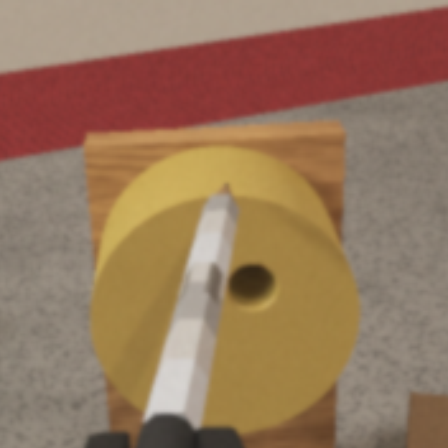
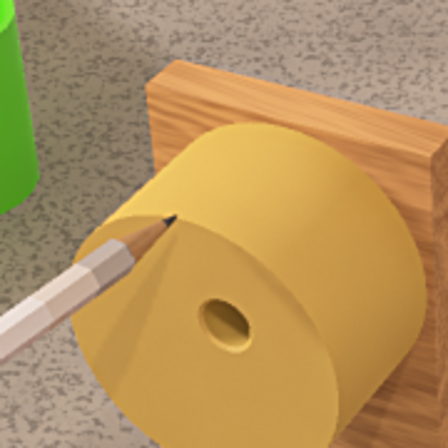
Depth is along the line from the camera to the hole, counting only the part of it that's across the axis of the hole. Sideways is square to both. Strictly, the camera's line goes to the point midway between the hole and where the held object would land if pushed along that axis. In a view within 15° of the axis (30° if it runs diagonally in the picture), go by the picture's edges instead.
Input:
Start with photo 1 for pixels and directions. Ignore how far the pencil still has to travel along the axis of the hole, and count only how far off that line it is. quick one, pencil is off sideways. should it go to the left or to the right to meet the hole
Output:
to the right
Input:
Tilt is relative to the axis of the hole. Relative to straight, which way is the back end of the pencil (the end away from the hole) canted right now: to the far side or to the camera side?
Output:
Camera side
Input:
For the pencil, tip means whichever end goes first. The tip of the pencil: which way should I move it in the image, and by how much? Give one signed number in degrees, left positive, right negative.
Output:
6.8°
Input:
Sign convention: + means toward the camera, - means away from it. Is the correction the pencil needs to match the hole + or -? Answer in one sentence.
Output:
The correction is -.
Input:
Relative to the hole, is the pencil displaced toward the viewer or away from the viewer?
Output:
Toward the viewer
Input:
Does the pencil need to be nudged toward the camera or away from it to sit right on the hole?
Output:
Away from it
